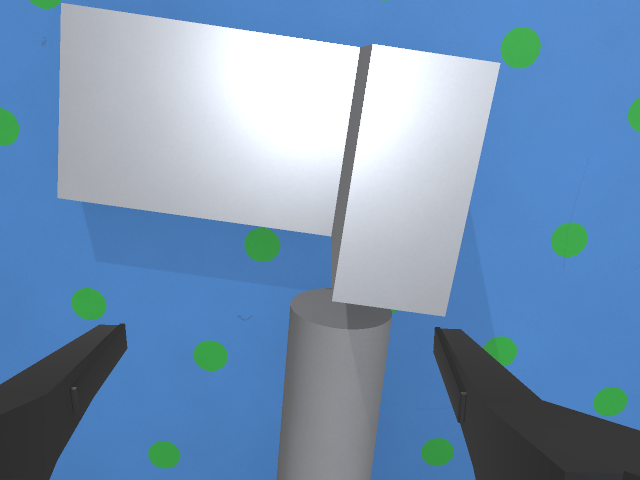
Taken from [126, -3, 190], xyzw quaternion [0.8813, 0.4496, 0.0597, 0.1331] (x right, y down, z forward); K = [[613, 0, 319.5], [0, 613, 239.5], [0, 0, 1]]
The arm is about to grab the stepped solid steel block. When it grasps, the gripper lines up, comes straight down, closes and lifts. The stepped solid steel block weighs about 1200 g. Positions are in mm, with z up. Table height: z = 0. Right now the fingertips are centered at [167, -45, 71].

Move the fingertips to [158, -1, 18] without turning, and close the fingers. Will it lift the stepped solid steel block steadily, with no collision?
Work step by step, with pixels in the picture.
Open fingertips: [282, 147] and [517, 149]
Their height above the table: 18 mm
Way in: clear.
The fingers overlap it by 48 mm from their tips.
Width at the pads: 25 mm
Once gripped, the pads press on it about 5° from head-on.
Weight: about 1200 g
Center of mass: [308, 144], 23 mm horizontally from the middle of where it's gripped
The pads can hold that.
Answer: Yes.
